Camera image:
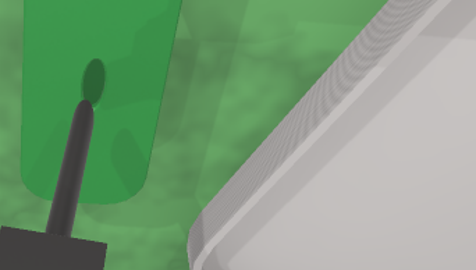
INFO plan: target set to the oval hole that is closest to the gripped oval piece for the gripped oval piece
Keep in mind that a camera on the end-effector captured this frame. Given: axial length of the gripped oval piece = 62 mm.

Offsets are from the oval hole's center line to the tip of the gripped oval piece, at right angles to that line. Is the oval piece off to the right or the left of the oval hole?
It's off to the left.

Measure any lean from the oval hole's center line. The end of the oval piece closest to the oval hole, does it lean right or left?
It leans right.

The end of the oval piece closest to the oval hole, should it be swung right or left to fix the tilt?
It should be swung left.

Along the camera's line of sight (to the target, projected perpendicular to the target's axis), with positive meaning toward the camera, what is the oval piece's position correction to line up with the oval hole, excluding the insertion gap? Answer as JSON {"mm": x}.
{"mm": 1.7}
